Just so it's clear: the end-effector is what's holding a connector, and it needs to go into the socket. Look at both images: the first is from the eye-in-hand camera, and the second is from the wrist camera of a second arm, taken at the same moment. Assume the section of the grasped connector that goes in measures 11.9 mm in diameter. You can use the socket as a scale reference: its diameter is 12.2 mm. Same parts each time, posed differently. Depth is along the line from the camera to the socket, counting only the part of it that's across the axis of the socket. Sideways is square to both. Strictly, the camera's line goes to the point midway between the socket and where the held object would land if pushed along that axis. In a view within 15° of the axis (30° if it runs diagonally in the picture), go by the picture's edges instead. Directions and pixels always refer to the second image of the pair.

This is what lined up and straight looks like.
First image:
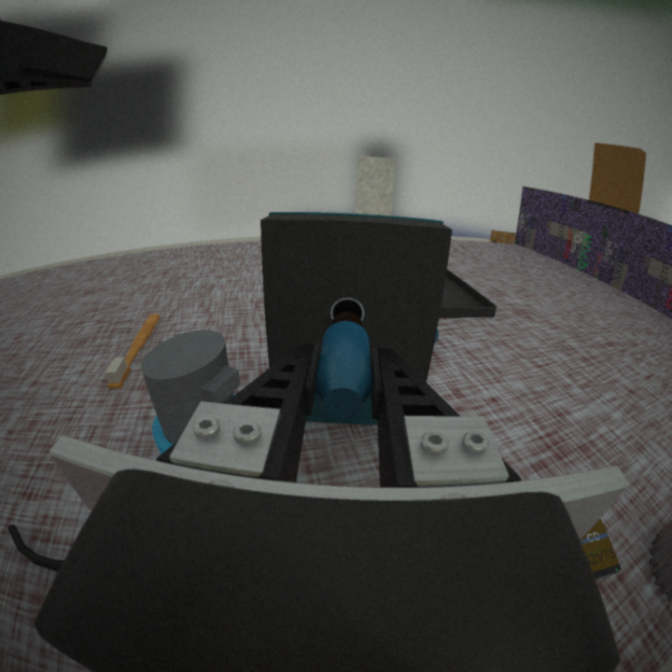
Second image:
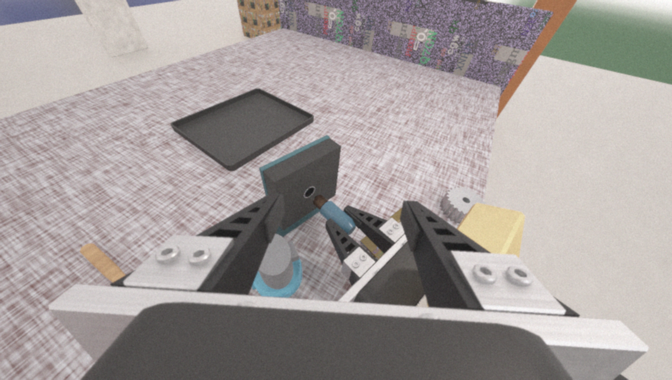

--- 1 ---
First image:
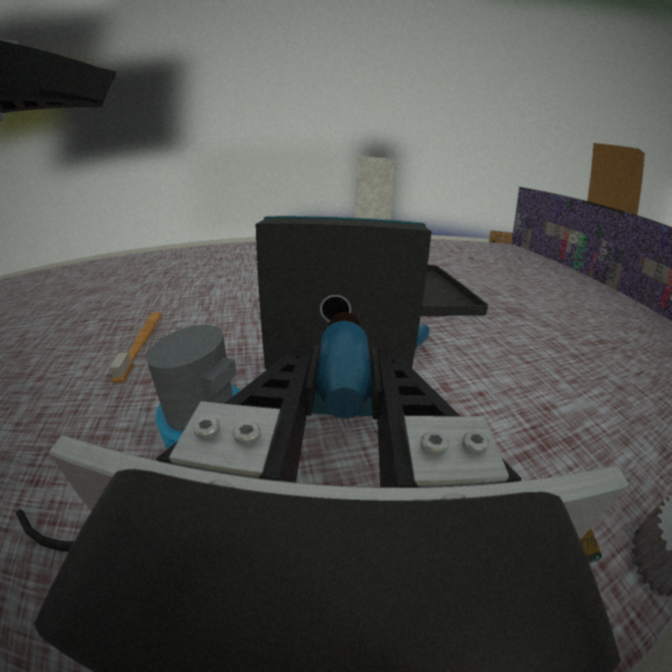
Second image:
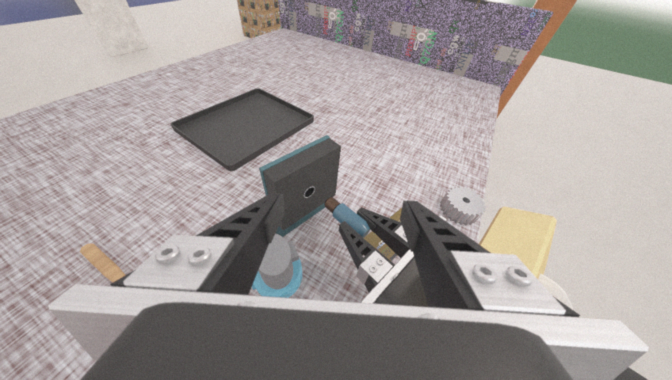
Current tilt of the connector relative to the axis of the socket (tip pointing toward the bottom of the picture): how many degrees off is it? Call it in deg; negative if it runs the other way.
+2
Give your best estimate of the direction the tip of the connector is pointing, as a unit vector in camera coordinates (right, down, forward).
[-0.71, -0.56, 0.43]

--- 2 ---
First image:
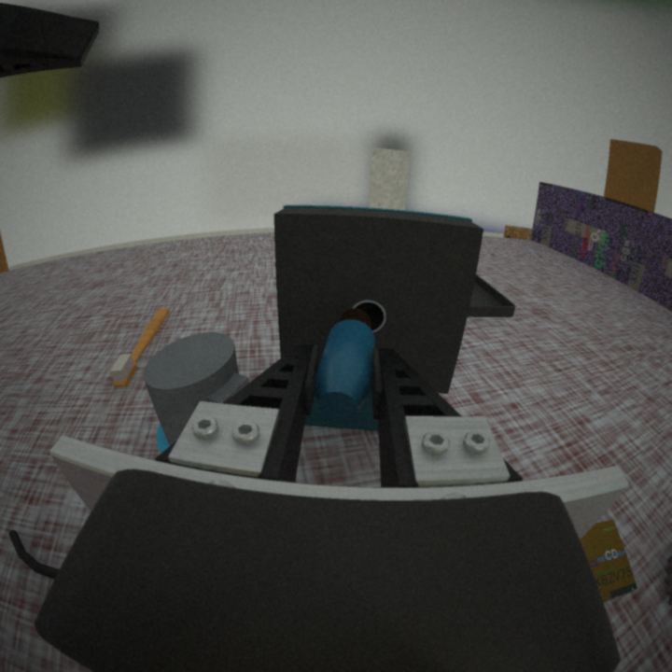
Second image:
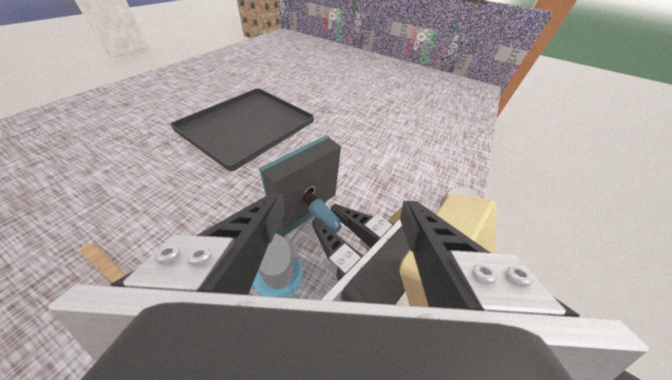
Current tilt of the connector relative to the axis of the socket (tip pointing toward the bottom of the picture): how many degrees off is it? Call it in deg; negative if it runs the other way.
-4
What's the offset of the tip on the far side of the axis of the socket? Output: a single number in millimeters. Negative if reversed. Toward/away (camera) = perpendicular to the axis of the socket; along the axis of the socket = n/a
-0.7
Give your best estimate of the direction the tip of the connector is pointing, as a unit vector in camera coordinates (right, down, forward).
[-0.64, -0.63, 0.44]

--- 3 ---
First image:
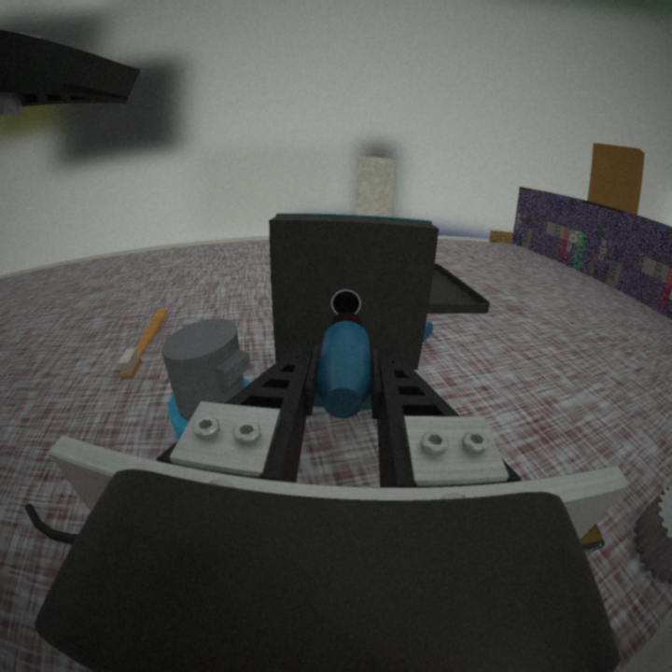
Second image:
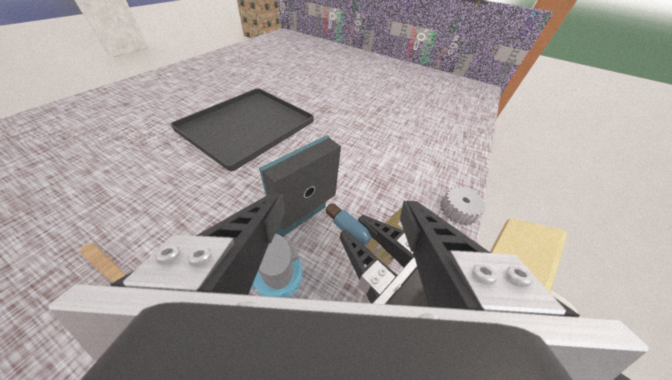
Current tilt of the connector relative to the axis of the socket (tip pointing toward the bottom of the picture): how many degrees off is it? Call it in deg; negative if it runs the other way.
0
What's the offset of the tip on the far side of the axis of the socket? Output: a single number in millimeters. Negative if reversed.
-1.9
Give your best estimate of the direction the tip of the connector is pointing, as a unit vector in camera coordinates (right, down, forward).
[-0.69, -0.58, 0.44]

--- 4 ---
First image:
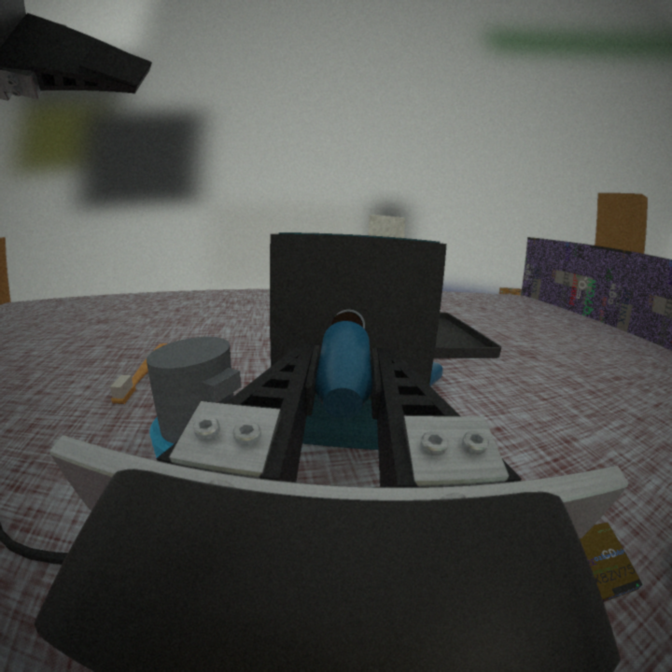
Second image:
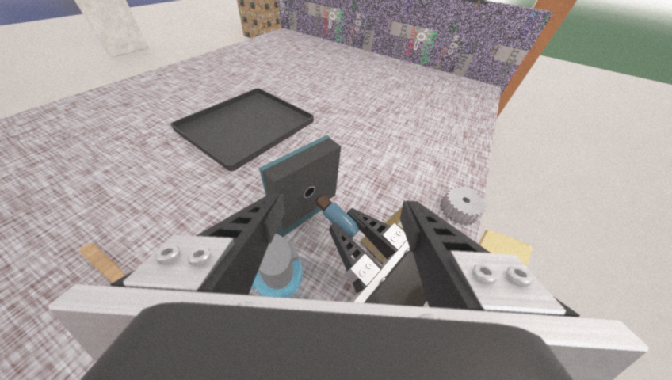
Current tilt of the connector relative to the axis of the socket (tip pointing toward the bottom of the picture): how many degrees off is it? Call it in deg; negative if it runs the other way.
-3
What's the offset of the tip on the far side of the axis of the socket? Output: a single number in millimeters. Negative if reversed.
-3.9
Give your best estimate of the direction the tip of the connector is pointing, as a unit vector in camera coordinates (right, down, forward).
[-0.69, -0.67, 0.28]
